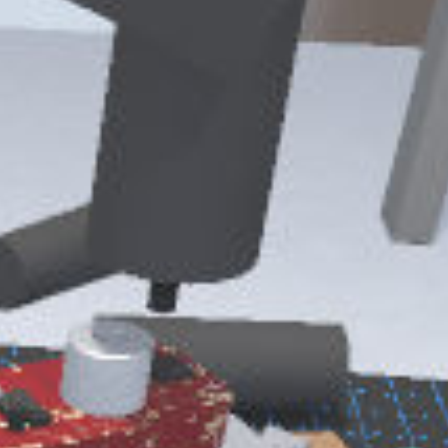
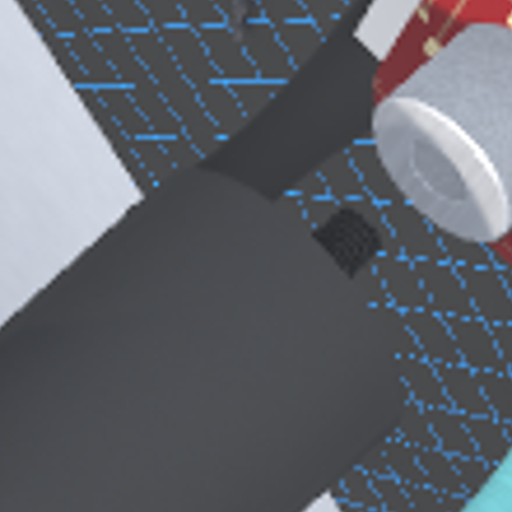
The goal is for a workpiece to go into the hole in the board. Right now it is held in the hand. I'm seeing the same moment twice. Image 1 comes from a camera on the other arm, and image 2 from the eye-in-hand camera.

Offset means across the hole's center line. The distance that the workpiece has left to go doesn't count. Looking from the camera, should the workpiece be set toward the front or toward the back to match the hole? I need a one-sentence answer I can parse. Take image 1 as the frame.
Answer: It should be set toward the front.
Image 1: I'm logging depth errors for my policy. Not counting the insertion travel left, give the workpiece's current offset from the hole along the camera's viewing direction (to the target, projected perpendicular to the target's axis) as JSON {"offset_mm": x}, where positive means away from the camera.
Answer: {"offset_mm": 4}
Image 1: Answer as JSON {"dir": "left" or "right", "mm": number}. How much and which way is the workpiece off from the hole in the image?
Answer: {"dir": "right", "mm": 9}
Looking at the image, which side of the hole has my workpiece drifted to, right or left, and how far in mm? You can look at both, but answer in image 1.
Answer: Right, 9 mm
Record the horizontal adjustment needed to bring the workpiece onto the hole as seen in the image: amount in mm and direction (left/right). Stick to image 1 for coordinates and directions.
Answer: 9 mm left
